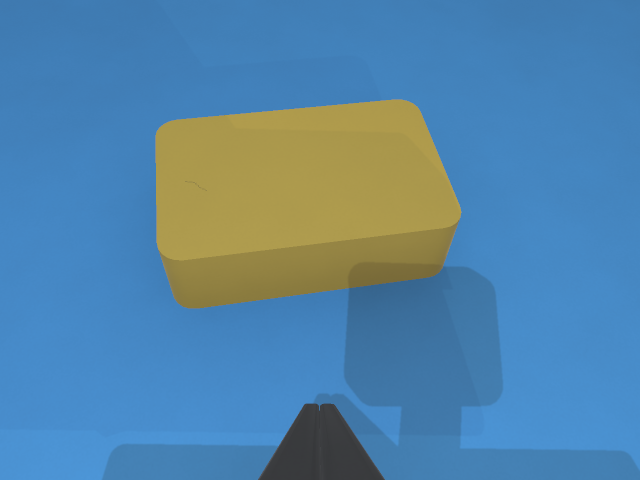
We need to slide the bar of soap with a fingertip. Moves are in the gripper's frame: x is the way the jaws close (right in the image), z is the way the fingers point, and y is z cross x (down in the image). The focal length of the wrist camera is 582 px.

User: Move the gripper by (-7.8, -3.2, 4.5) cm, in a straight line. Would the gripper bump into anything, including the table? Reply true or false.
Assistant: false
